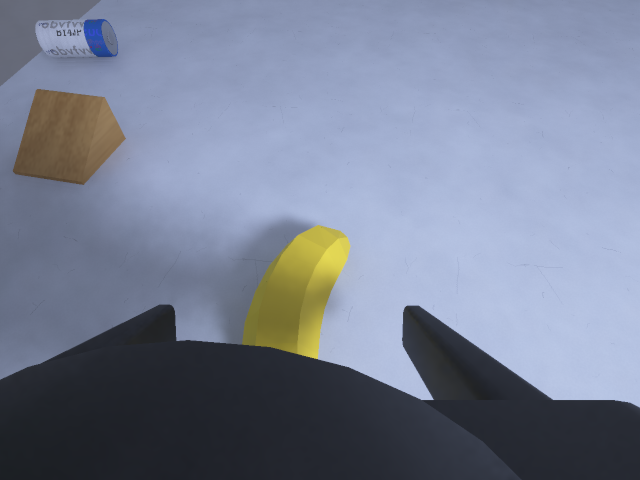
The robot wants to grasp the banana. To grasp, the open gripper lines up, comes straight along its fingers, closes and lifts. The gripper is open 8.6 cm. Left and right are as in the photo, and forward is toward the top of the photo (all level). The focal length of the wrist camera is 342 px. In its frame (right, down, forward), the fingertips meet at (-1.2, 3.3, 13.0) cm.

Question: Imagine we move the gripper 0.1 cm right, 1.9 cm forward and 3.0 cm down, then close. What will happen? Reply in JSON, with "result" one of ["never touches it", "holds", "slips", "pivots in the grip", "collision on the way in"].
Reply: {"result": "holds"}

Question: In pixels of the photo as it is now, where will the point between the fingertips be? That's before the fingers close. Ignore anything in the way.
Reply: (297, 315)
